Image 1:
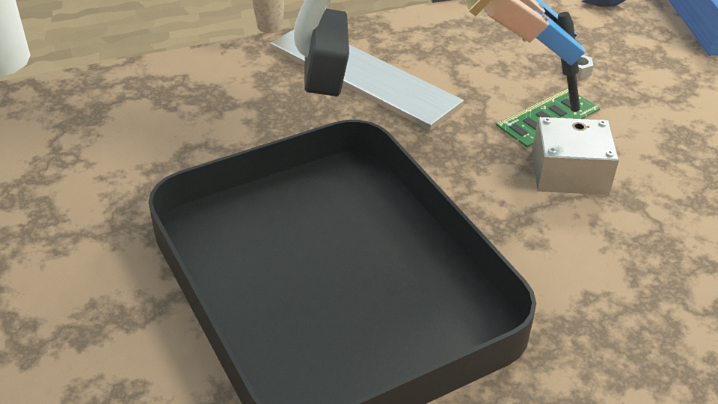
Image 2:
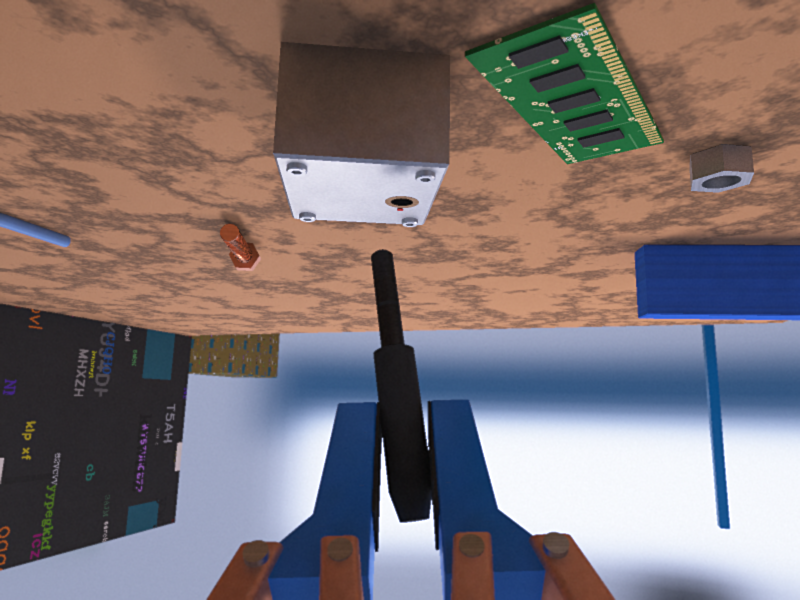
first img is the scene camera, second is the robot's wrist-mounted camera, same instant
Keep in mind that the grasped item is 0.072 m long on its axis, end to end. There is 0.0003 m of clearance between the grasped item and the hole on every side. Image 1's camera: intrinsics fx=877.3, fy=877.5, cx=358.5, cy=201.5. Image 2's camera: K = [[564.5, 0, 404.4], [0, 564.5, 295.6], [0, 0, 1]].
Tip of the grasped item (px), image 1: (575, 110)
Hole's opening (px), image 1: (579, 126)
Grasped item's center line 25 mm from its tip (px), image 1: (571, 78)
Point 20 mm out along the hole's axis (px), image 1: (584, 103)
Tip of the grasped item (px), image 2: (381, 253)
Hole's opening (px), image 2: (401, 202)
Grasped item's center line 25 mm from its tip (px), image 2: (391, 334)
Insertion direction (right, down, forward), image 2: [0.02, -0.98, 0.19]
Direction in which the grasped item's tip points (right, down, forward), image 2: [-0.12, -0.90, 0.43]
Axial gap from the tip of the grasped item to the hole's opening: 18 mm
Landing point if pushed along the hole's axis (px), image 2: (383, 193)
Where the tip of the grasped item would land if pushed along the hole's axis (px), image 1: (570, 131)

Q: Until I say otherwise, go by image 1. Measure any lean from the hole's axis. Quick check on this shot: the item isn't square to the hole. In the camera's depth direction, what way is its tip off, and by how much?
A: Toward the camera, 2.9°

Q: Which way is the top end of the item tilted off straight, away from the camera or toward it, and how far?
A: Away from the camera, 2.9 degrees

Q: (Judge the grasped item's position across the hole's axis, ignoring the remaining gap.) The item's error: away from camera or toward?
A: Toward the camera.

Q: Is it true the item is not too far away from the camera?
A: Yes

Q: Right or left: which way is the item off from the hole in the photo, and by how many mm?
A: Left, 5 mm

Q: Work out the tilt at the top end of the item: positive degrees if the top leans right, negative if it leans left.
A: -16.6°

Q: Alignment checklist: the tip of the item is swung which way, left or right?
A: right

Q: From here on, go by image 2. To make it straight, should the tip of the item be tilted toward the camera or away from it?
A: The tip should be tilted 15.0° toward the camera.

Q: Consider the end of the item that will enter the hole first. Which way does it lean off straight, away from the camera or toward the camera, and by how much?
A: Away from the camera, 15.0°
